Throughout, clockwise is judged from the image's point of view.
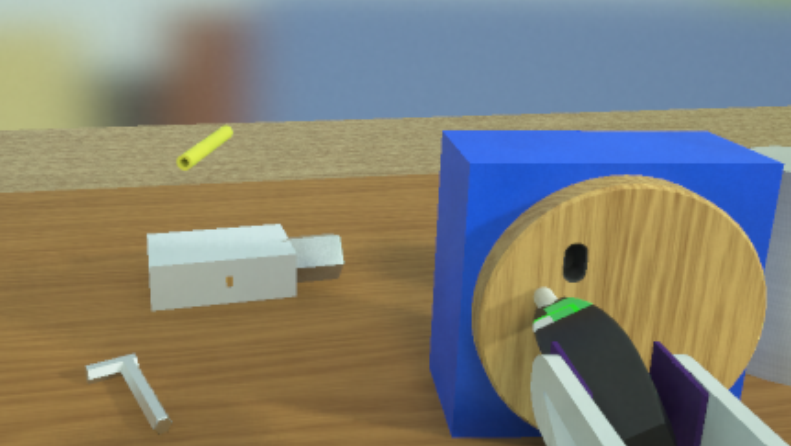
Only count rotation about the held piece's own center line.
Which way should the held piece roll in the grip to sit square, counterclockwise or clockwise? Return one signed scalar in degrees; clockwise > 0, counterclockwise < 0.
28
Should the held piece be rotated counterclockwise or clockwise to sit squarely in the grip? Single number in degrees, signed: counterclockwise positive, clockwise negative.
-28
